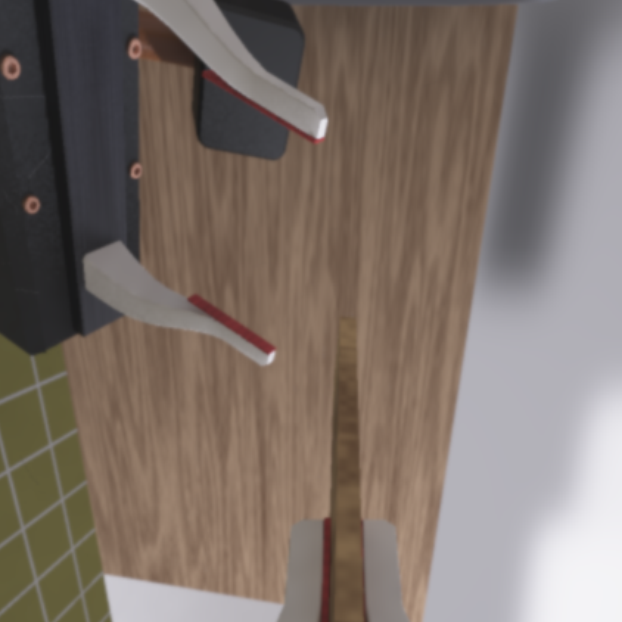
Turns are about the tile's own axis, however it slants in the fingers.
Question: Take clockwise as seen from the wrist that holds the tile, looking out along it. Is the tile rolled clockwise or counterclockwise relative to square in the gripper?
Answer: clockwise

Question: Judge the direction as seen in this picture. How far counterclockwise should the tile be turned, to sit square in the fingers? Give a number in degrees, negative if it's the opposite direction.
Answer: +6

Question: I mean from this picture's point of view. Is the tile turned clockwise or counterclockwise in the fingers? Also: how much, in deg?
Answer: clockwise, 6 deg
